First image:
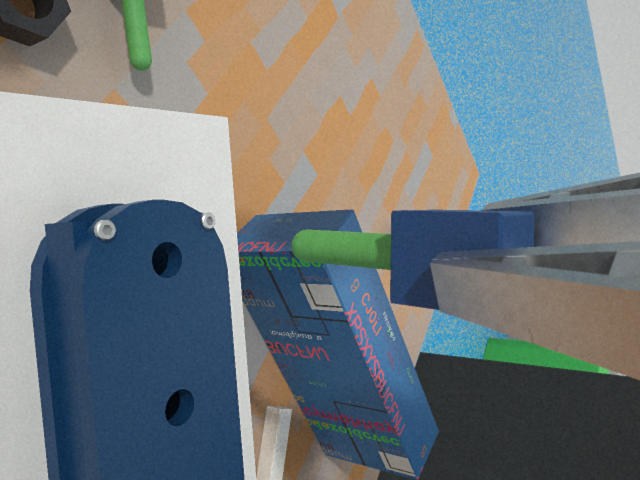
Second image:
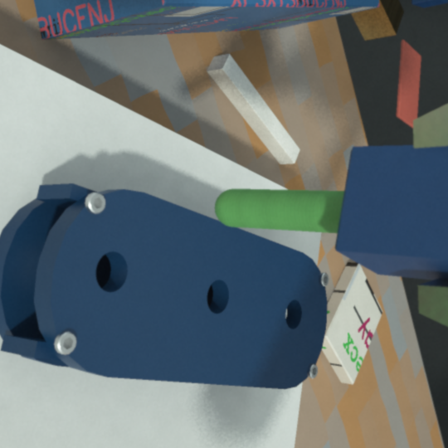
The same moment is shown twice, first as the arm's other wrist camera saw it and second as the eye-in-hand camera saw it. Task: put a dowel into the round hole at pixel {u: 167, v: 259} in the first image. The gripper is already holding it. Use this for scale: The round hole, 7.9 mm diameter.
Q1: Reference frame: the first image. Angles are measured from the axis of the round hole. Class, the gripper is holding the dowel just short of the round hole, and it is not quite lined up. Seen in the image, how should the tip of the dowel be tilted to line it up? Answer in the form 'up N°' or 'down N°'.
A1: down 4°

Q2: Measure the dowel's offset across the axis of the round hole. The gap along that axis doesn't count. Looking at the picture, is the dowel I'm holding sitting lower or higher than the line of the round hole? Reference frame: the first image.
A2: higher

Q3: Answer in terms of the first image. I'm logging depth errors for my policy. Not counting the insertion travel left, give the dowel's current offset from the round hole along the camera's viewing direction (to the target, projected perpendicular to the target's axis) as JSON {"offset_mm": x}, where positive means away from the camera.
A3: {"offset_mm": 12.0}

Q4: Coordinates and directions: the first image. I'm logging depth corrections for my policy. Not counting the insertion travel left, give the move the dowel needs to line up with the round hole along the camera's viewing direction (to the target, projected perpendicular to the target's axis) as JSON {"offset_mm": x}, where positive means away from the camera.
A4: {"offset_mm": -12.0}

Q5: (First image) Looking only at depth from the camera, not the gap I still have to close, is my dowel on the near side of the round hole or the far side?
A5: It's on the far side.
